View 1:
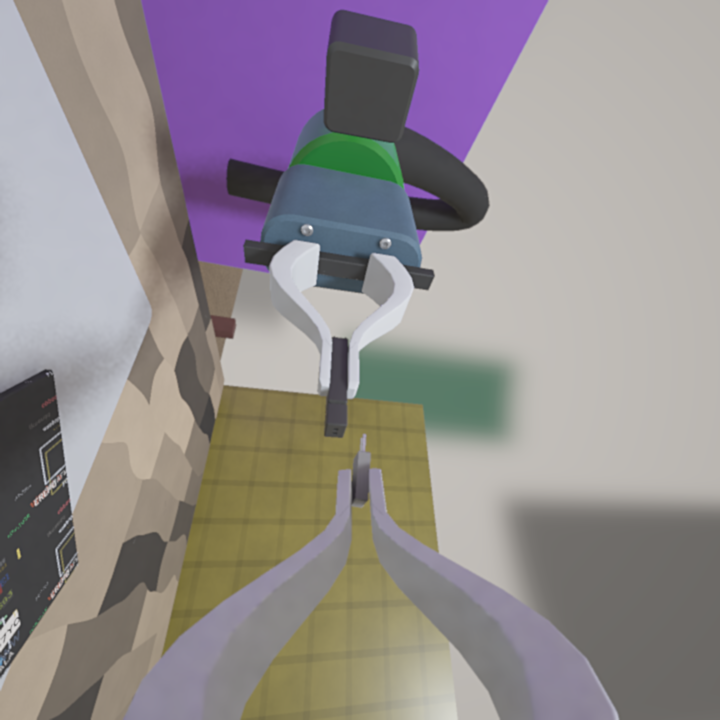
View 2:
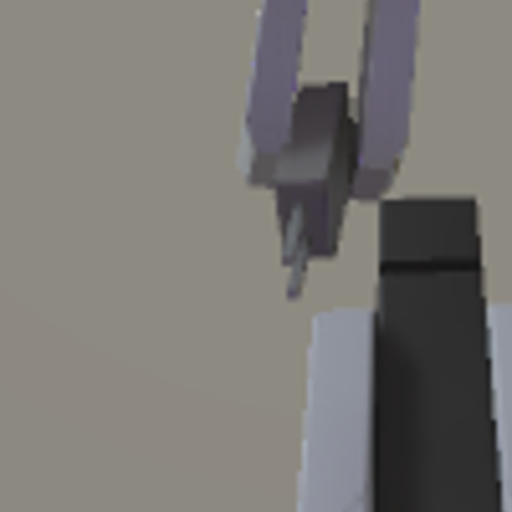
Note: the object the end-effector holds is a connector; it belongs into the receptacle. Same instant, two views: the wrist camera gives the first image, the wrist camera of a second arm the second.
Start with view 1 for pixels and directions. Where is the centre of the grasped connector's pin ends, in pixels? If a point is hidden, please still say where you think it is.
(363, 436)
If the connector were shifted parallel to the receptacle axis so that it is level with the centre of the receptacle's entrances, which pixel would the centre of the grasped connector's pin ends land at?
(363, 436)
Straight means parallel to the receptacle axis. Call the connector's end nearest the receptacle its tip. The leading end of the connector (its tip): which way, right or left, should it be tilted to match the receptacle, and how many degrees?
Left, 5°
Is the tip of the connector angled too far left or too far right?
Too far right
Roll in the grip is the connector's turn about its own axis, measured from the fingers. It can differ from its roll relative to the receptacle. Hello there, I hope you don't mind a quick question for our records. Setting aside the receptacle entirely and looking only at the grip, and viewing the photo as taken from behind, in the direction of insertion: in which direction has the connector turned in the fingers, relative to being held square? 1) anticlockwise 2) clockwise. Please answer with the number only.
2
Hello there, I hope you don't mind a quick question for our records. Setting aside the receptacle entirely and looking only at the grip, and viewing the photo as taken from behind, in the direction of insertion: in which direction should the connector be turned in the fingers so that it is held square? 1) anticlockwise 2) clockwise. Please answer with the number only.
1
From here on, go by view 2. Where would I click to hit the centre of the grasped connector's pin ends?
(290, 278)
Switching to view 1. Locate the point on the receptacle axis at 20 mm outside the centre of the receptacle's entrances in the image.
(332, 501)
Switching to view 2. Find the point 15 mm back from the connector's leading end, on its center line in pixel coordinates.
(320, 152)
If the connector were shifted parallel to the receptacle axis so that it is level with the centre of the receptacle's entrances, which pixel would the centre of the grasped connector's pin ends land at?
(290, 280)
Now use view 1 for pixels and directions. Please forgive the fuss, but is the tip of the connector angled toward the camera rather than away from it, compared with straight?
No
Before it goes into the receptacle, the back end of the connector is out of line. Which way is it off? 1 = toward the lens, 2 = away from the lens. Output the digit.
1
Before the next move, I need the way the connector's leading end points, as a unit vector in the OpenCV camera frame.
[0.07, -0.75, 0.66]
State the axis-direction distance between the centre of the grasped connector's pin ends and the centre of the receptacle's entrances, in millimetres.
0.2 mm
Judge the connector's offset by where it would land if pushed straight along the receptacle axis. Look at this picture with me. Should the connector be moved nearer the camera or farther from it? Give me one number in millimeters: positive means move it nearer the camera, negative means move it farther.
+2.9 mm
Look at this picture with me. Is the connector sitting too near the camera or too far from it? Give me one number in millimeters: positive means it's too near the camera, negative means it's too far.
-2.9 mm
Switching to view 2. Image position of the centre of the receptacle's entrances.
(429, 254)
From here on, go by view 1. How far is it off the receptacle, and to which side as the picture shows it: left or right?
8.6 mm to the right
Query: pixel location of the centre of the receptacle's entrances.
(335, 431)
